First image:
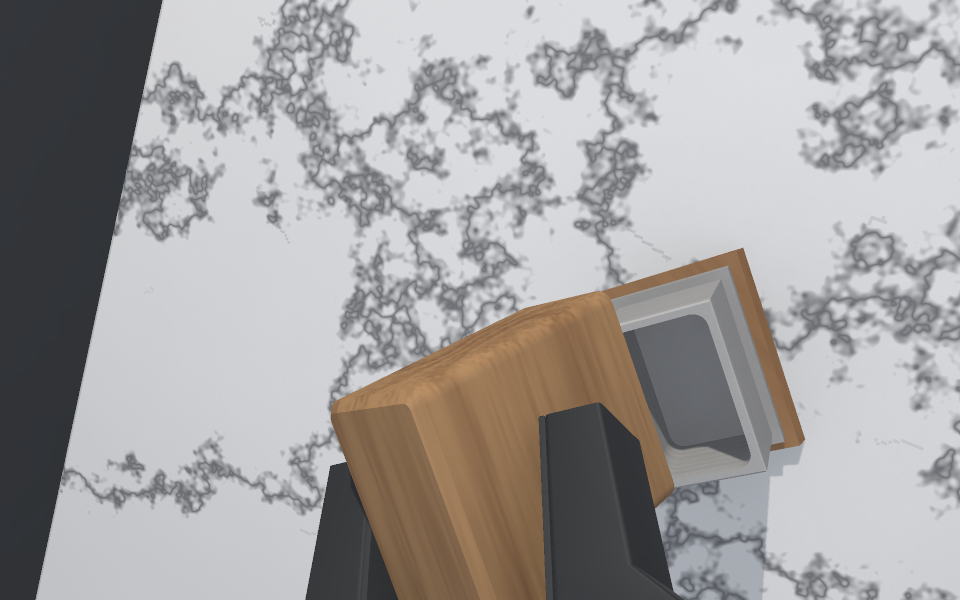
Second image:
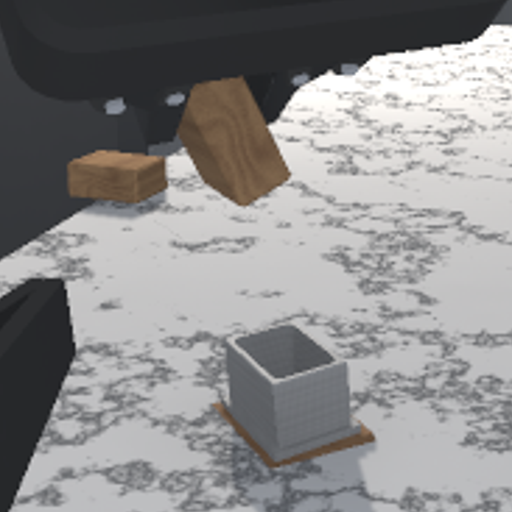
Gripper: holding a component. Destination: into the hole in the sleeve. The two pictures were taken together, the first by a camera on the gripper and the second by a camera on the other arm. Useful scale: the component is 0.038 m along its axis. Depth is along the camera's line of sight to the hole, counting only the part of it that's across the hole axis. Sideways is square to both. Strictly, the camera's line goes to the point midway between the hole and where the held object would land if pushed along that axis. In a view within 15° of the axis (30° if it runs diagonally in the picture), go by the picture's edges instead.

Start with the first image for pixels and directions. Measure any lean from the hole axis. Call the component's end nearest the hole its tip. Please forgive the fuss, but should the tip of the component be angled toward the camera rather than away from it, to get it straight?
No

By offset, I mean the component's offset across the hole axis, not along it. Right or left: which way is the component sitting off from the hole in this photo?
left

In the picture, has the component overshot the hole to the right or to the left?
It has overshot to the left.

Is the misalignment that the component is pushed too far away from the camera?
No

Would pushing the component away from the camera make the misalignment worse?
No

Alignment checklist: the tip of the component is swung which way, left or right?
right

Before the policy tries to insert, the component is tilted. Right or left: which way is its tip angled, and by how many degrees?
Right, 14.5 degrees
